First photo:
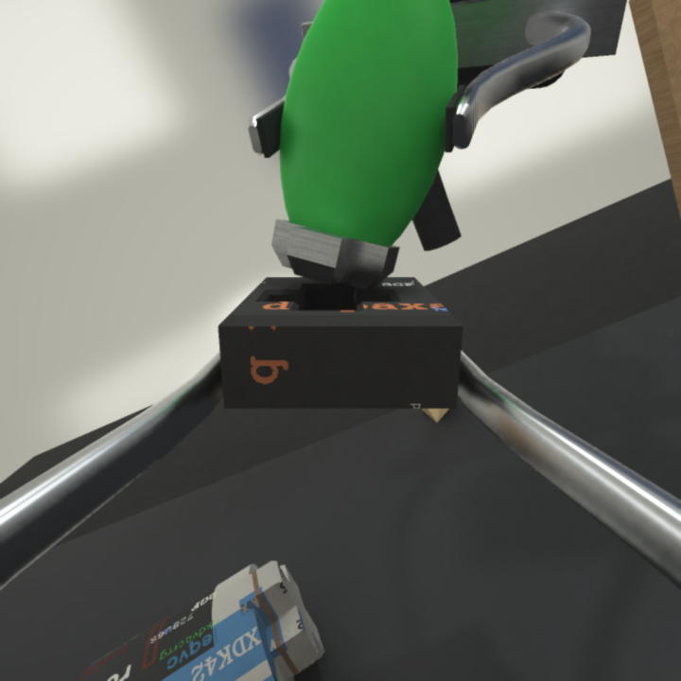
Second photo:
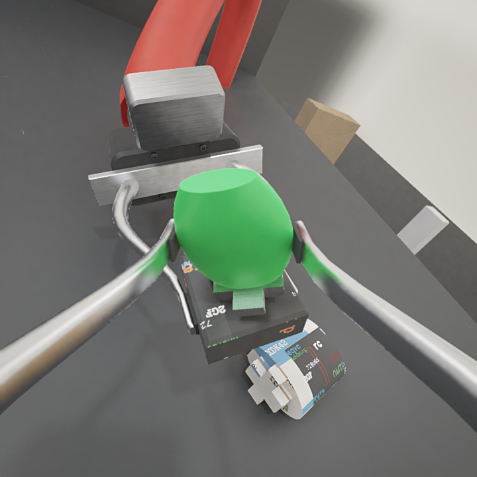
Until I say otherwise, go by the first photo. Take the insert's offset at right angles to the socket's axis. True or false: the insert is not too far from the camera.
False
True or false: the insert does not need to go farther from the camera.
True
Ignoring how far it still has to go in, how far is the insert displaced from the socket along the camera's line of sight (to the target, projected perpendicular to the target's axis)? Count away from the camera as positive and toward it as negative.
+9.8 mm
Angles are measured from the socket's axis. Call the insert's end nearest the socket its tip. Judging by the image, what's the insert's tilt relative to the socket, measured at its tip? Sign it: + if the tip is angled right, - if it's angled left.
-12°
